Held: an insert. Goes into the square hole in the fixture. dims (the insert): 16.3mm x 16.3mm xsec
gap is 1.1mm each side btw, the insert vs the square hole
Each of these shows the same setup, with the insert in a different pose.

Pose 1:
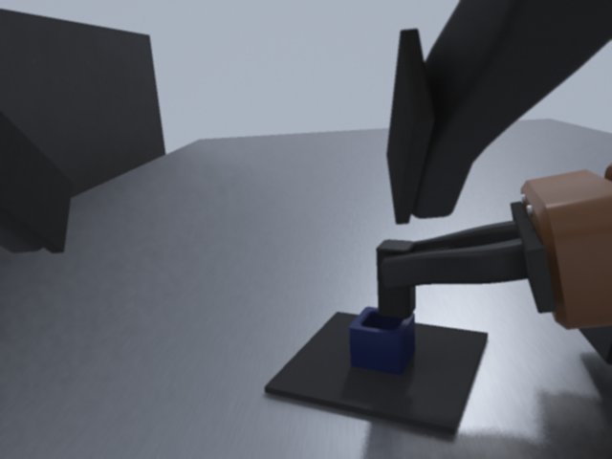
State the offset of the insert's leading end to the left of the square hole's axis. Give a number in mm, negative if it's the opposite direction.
-7.5
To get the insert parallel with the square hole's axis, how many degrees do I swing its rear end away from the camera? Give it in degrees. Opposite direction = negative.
0.0
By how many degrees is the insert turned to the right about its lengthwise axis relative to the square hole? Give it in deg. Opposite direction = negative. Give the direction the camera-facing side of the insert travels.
1.4
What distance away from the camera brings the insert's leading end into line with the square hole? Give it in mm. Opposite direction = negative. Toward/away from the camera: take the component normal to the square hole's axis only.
3.1
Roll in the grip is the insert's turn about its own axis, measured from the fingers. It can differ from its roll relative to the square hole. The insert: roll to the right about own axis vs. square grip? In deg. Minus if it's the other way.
-7.7
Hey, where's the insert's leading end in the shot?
(397, 311)
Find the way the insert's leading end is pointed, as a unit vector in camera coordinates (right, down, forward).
[0.07, 0.96, 0.27]

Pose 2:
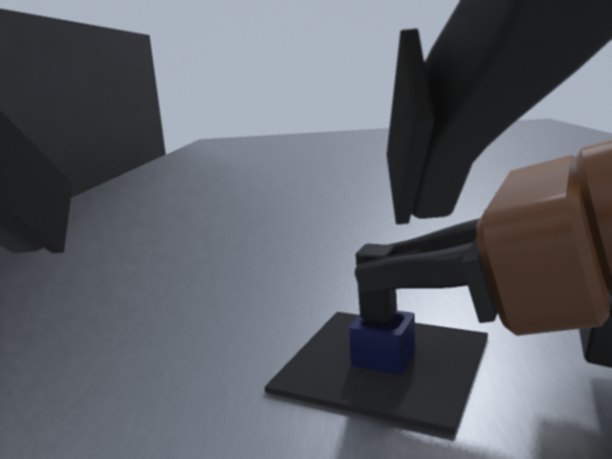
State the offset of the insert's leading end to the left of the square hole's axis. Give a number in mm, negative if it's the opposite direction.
1.8
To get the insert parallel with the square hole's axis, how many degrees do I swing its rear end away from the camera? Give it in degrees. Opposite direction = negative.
2.5
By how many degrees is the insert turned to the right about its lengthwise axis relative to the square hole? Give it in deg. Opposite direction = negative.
0.0
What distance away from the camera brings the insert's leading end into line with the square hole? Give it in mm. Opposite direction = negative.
-0.6
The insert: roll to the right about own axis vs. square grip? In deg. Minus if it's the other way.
0.0
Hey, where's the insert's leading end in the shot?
(378, 314)
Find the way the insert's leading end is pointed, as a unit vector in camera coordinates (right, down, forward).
[0.10, 0.95, 0.31]

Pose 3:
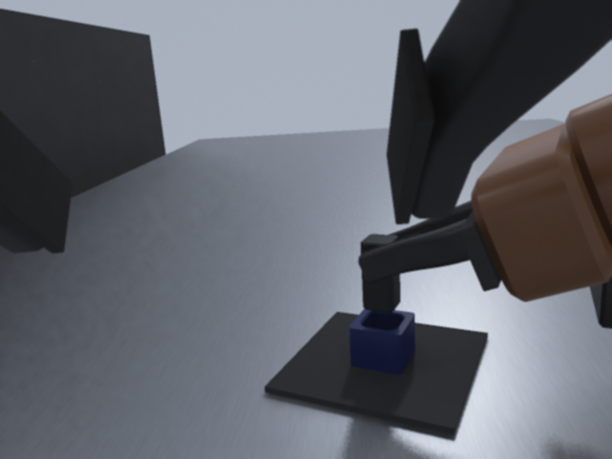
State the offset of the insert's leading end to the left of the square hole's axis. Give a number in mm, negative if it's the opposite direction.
0.0
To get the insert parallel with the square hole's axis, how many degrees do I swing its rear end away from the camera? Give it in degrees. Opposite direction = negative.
0.0
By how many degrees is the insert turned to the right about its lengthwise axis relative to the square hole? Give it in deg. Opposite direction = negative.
0.0
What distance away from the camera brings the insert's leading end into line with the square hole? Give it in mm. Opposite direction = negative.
0.0
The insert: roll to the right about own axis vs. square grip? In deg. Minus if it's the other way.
0.0
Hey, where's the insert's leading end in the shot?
(381, 305)
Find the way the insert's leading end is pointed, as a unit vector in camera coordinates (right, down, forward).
[0.07, 0.96, 0.27]

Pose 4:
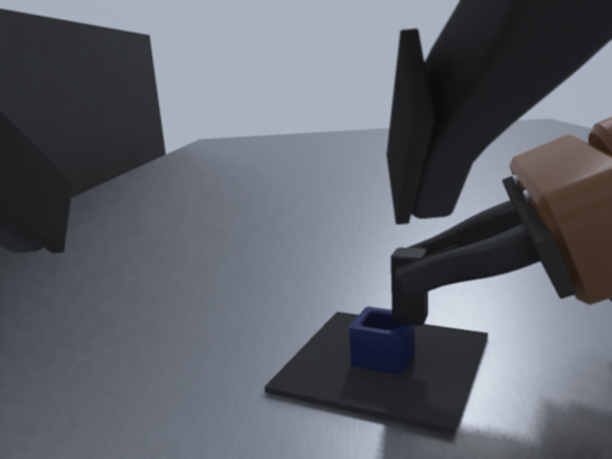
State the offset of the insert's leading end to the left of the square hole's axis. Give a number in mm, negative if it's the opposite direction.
-14.0
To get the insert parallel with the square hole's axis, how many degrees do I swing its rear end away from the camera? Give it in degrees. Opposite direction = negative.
-0.7
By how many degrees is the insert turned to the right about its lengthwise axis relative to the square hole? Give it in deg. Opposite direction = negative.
4.3
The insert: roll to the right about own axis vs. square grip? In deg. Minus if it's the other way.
-8.8
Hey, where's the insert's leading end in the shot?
(410, 318)
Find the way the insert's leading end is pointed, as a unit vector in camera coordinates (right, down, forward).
[0.06, 0.96, 0.26]

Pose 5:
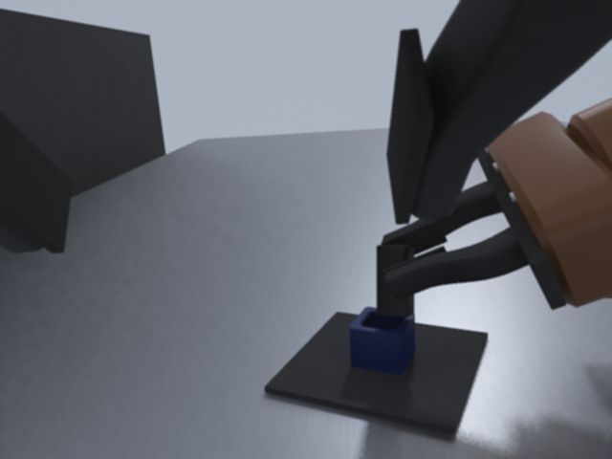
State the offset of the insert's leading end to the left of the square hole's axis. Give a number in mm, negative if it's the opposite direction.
-6.7
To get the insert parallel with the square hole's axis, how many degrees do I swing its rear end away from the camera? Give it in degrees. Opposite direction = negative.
-17.2
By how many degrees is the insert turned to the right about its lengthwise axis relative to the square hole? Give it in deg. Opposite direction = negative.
-1.3
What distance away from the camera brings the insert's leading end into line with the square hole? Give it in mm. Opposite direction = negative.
1.9
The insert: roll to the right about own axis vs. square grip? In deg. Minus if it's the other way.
-22.1
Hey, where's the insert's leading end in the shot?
(395, 315)
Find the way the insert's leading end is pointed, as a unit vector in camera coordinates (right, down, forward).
[0.00, 1.00, -0.02]

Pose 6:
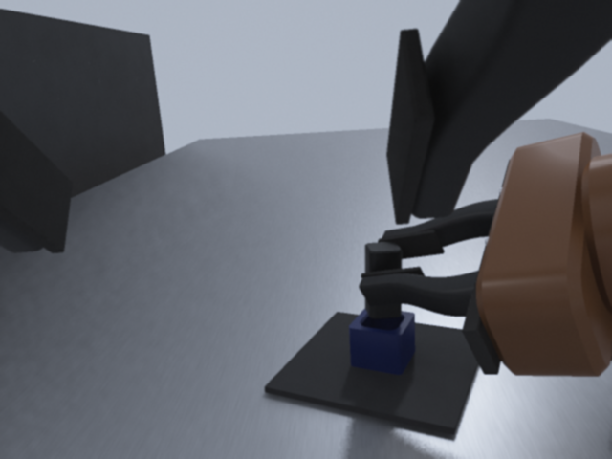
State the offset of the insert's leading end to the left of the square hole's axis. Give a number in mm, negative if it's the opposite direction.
-0.3
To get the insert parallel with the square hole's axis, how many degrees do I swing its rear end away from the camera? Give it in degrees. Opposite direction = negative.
-1.0
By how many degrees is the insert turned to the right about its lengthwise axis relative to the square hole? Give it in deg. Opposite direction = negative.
31.4
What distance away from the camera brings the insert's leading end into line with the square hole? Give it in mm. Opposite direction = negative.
-1.0
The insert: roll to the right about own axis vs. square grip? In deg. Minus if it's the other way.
32.2
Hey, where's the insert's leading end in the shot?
(382, 312)
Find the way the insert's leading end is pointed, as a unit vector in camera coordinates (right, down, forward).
[0.03, 0.96, 0.26]

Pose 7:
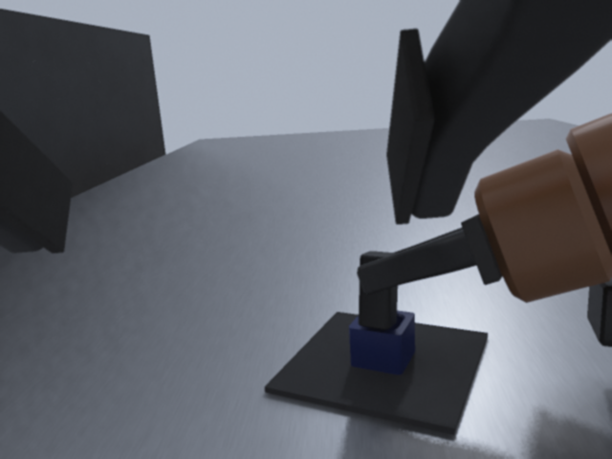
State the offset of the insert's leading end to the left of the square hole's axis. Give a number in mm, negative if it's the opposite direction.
2.5
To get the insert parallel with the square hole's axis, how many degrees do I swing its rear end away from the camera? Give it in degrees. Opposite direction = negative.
-9.5
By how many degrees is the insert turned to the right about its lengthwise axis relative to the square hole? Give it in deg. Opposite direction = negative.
0.0
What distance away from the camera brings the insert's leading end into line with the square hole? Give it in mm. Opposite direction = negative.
7.8
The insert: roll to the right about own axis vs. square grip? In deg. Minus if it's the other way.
0.0
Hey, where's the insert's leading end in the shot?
(377, 324)
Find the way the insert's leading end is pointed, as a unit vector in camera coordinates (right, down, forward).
[-0.01, 0.99, 0.12]

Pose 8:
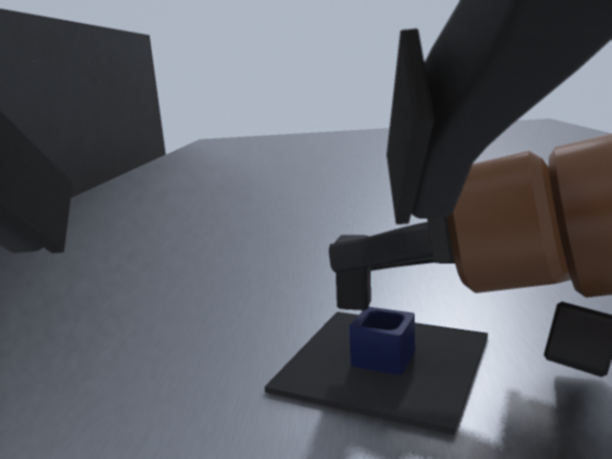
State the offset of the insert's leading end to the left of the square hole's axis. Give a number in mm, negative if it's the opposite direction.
14.0
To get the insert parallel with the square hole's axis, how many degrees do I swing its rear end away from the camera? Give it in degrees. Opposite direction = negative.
-2.1
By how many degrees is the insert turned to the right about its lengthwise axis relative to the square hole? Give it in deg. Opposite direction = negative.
10.9
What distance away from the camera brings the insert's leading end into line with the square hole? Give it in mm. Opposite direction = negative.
-4.1
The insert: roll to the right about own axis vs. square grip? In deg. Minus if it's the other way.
15.2
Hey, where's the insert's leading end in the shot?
(354, 304)
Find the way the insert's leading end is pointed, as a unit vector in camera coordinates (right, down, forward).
[0.05, 0.97, 0.24]
